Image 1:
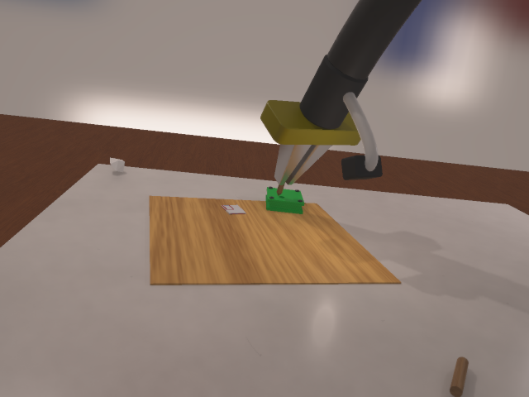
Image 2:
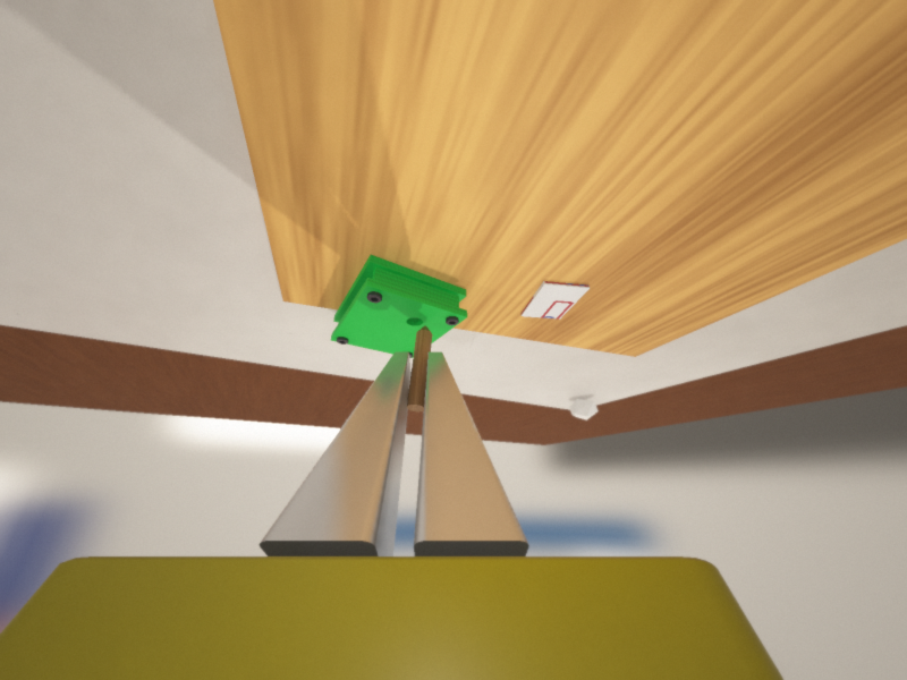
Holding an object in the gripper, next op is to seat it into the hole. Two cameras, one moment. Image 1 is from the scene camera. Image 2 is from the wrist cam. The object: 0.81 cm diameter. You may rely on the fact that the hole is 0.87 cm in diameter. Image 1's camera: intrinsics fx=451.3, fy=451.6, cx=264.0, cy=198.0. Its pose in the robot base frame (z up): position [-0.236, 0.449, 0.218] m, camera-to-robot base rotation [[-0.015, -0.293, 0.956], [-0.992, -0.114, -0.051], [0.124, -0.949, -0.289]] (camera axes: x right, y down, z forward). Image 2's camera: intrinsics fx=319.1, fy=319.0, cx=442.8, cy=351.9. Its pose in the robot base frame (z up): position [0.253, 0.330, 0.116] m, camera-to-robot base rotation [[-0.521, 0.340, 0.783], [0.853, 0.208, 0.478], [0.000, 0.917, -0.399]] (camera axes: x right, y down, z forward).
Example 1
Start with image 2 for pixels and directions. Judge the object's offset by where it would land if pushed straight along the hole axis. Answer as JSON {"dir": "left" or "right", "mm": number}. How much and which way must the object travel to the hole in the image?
{"dir": "left", "mm": 5.5}
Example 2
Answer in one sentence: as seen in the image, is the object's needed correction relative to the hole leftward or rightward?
Its needed correction is leftward.
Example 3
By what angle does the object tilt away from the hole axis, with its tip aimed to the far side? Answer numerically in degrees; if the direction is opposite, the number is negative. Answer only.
8
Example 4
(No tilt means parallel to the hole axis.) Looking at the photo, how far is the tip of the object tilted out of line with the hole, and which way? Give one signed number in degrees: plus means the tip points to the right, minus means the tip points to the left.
4°
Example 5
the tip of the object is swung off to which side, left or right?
right
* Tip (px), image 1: (278, 195)
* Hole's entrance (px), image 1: (281, 197)
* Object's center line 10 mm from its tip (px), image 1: (280, 189)
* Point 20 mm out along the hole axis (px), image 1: (283, 183)
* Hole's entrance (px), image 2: (414, 321)
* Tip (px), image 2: (425, 326)
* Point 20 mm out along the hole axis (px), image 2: (413, 358)
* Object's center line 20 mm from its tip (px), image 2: (421, 360)
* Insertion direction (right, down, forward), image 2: [0.00, -0.92, 0.40]
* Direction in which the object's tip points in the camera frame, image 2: [0.06, -0.85, 0.53]
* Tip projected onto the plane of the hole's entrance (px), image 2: (425, 323)
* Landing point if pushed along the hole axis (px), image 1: (278, 196)
